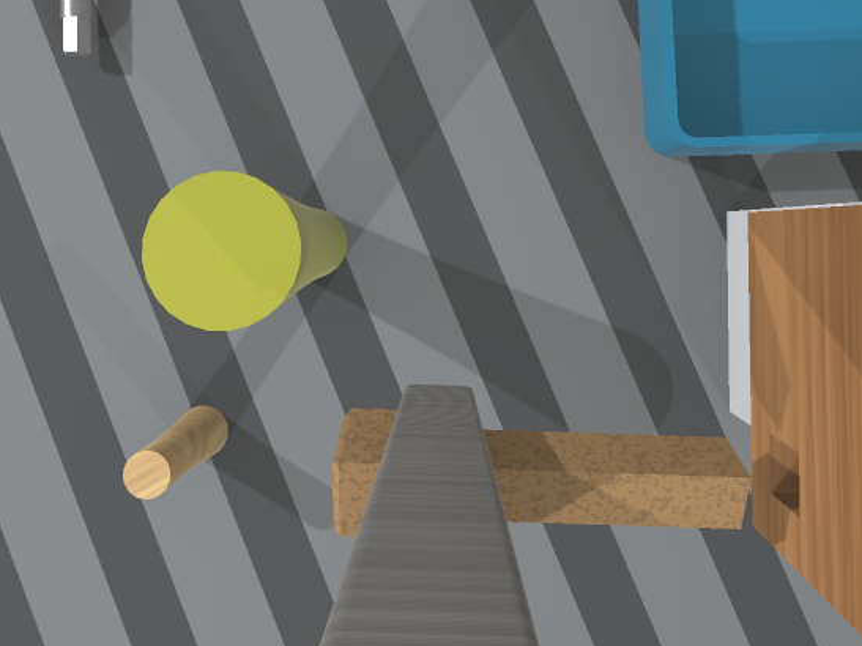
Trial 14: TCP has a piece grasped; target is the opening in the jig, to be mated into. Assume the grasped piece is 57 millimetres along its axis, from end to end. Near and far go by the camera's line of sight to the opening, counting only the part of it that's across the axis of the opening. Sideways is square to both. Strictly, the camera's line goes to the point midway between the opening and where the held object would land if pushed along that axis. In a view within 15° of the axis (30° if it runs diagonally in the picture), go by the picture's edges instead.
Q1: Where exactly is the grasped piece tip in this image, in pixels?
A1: [733, 482]

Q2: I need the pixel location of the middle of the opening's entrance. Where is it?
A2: [784, 473]

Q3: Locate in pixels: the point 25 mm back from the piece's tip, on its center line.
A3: [559, 476]

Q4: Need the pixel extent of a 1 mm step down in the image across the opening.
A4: 7.4

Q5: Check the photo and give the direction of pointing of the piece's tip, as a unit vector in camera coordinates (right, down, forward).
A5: [1.00, 0.04, 0.01]

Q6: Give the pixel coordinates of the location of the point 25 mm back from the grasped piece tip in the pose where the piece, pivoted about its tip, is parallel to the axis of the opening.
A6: [559, 479]

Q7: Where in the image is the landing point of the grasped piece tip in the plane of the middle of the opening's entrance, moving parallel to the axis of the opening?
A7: [796, 483]

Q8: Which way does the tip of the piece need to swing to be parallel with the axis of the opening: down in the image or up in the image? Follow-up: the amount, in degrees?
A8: up, 1°

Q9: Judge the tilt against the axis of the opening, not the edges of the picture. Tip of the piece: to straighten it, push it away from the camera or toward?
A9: Toward

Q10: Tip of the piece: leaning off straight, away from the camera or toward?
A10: Away

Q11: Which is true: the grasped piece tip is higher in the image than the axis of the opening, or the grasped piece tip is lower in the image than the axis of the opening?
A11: lower

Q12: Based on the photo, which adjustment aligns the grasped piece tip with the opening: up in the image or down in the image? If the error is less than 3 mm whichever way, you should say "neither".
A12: neither

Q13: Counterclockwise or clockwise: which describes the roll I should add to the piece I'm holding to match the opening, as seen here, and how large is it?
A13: Counterclockwise, 20°.

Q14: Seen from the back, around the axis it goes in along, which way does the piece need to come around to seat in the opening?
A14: Counterclockwise

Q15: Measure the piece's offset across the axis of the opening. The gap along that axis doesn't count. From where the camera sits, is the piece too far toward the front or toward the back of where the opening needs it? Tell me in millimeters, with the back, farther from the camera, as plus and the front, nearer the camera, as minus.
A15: -3.5 mm
